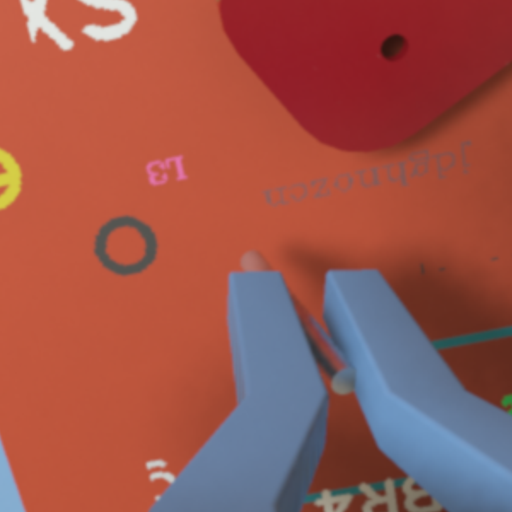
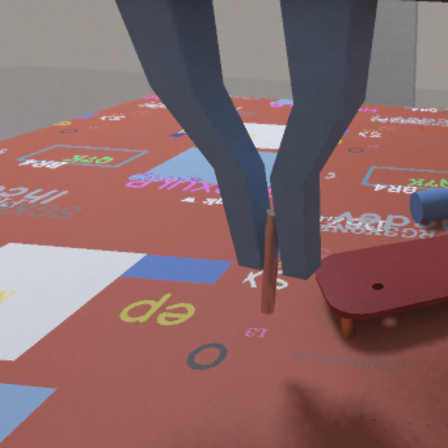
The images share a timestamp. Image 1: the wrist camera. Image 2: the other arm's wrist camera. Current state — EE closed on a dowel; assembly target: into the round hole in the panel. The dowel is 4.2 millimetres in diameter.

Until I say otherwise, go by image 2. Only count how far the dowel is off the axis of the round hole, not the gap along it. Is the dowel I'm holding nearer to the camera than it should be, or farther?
It's nearer than it should be.
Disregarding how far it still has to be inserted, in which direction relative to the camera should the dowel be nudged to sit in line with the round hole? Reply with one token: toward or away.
away
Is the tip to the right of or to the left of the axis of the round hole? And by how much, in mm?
Left, 38 mm
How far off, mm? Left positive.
38 mm
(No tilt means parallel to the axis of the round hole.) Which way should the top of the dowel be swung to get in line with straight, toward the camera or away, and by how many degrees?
Away from the camera, 5°
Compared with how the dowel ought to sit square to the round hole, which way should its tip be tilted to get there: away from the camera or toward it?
Toward it
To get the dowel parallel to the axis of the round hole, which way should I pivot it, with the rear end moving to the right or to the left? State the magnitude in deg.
Left, 10°
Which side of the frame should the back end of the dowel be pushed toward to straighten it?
Left
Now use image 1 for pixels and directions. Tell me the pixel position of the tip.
(252,261)
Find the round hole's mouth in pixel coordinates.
(394,47)
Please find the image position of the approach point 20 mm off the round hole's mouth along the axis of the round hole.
(438,83)
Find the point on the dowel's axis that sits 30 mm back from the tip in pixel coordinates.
(328,358)
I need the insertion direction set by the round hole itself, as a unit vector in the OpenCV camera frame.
[0.02, -0.37, 0.93]
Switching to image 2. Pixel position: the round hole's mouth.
(377,286)
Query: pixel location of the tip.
(267,310)
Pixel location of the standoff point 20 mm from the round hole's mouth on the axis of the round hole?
(377,239)
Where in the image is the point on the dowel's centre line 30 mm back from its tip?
(273,229)
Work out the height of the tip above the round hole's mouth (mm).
8 mm
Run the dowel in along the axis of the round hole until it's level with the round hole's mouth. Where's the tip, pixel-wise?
(270,329)
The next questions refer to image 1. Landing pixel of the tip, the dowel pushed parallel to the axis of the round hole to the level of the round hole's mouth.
(245,240)
